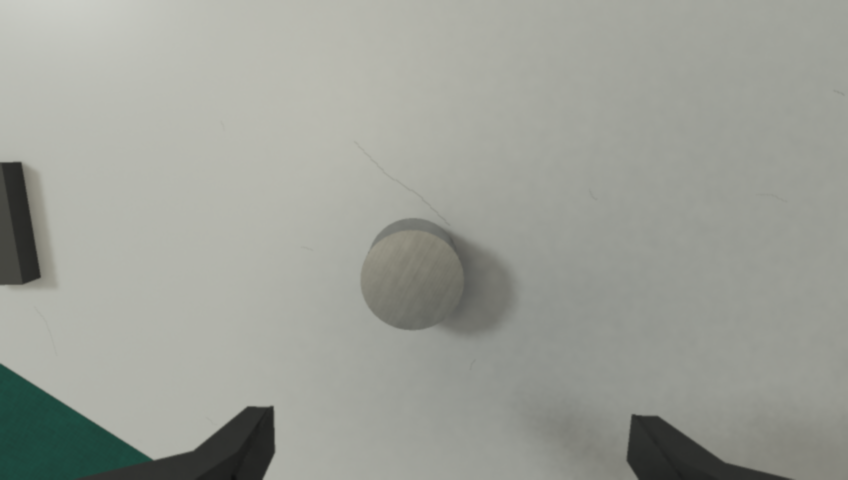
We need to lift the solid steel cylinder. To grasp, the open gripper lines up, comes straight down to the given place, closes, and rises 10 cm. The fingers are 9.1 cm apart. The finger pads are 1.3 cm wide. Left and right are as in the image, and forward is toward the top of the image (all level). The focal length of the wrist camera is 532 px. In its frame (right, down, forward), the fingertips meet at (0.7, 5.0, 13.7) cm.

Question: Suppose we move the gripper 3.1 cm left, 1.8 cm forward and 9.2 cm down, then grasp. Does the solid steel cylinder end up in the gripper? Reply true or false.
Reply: true

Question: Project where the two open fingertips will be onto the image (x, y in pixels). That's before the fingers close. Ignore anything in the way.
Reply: (257, 270) and (474, 276)

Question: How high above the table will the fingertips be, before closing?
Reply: 1.8 cm

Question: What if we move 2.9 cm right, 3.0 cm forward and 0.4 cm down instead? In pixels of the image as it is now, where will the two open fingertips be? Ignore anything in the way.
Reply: (387, 312) and (745, 321)

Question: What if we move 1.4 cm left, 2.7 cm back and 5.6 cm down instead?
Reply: (280, 413) and (526, 419)

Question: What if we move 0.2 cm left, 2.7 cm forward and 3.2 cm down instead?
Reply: (291, 290) and (588, 297)

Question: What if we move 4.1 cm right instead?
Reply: (436, 428) and (788, 436)

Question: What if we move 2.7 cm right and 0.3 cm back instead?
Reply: (378, 440) and (729, 448)

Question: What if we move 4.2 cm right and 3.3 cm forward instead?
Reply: (439, 306) and (808, 315)
